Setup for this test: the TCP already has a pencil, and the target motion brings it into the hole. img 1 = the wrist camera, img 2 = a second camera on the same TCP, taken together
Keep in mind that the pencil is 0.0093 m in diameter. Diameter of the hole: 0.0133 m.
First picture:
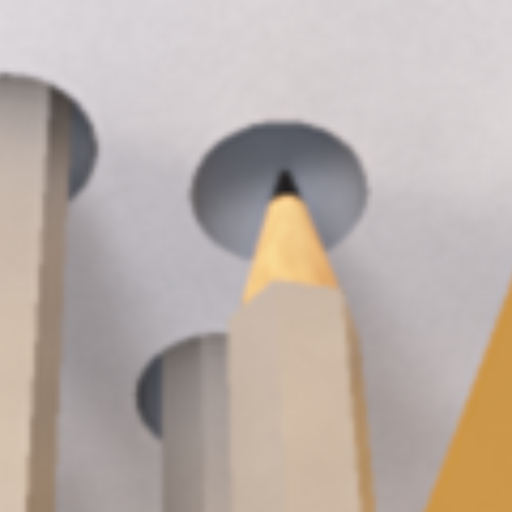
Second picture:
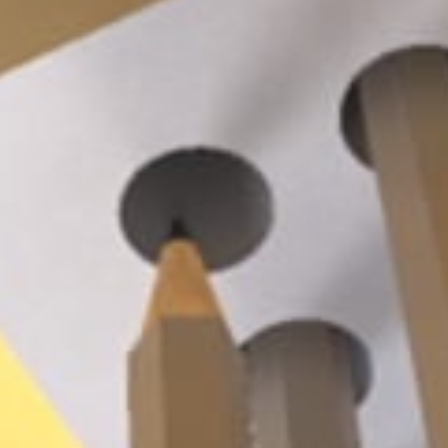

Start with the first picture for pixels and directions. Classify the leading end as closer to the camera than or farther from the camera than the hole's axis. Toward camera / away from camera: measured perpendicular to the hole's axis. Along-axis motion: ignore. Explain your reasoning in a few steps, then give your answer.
The first picture: leading end at (285, 175), hole at (279, 193)
The second picture: leading end at (177, 221), hole at (196, 212)
Let g be the gap along the axis, d the offset away from the first picture's camera, and s the offset to the right in the first picture
s ≈ 0.5 mm
In the first picture it looks -1.3 mm out along the axis: 0.6 g + 0.8 d = -1.3
In the second picture it looks 0.7 mm out along the axis: 0.57 g - 0.53 d - 0.62 s = 0.7
Solving: g = 0.2 mm, d = -1.7 mm
So: closer
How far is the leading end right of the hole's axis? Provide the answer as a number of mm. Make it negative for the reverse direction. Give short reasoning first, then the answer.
Leading end at (285, 175), hole at (279, 193)
Gap along the axis ≈ 0.2 mm
Pushed straight in, it lands at (284, 174)
Its miss has a component of 7.0 px right
Scale that way ≈ 13.45 px/mm
Offset = 7.0 / 13.45 = 0.5 mm
So: 0.5
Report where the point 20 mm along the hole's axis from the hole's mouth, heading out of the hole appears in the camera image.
(292, 368)
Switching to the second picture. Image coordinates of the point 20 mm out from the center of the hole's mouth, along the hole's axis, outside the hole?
(207, 360)
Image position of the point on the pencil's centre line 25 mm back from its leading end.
(189, 415)
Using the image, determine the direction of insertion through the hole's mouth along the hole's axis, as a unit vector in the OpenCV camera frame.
[0.00, -0.51, 0.86]
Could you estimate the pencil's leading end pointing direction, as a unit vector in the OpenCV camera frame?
[0.00, -0.52, 0.86]
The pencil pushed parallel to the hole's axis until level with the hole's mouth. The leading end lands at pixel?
(177, 220)
